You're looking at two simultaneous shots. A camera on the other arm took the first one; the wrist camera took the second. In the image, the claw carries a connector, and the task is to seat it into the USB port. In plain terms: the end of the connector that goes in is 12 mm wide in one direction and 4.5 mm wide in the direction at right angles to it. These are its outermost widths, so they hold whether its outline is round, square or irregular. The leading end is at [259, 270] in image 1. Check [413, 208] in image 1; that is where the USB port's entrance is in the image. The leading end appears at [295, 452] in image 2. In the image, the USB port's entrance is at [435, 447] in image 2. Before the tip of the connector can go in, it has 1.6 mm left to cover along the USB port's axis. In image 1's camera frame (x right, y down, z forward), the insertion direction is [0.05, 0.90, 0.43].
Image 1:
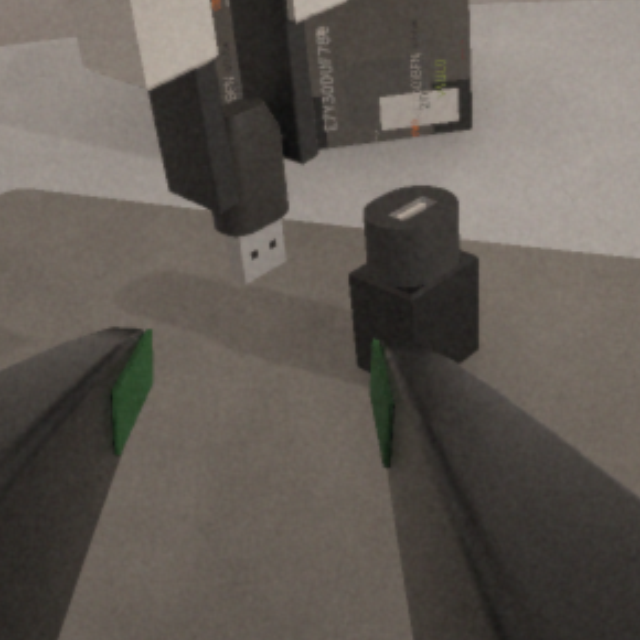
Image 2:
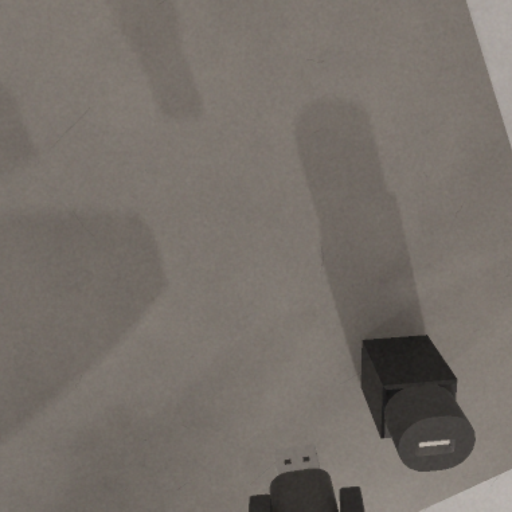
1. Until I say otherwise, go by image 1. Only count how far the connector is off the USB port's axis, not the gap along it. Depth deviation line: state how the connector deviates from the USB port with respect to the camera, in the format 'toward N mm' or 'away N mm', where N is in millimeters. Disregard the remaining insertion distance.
toward 25.9 mm

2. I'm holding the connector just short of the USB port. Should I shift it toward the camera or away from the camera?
I should shift it away from the camera.

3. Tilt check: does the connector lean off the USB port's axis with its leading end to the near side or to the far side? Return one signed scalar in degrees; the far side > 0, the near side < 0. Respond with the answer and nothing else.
0.0

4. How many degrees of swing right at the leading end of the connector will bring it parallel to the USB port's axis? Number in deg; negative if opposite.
0.0
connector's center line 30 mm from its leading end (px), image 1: [241, 137]
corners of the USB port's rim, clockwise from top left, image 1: [387, 215], [422, 196], [438, 201], [404, 220]
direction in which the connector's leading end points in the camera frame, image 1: [0.05, 0.90, 0.43]
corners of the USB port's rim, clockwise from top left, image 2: [415, 442], [455, 438], [454, 452], [415, 456]
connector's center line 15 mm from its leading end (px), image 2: [301, 493]
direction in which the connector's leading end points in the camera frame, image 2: [-0.12, -0.26, 0.96]
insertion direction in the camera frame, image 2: [-0.12, -0.26, 0.96]
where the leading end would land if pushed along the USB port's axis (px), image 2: [294, 448]
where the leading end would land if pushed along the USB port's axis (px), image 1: [260, 276]
